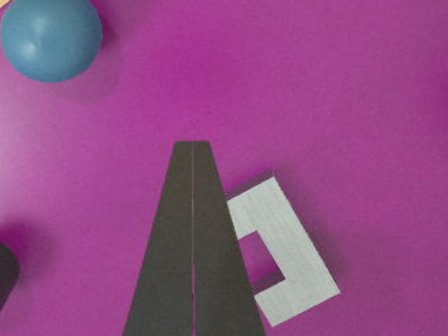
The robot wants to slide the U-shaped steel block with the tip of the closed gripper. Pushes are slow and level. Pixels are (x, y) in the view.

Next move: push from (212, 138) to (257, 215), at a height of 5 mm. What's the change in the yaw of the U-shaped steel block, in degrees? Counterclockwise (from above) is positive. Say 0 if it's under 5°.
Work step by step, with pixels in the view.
In the view, it goes mostly down.
The center of mass is at (276, 245).
The push's line passes through the center of mass.
Pushing down, through the center of mass, slides it with almost no turn.
Answer: 0
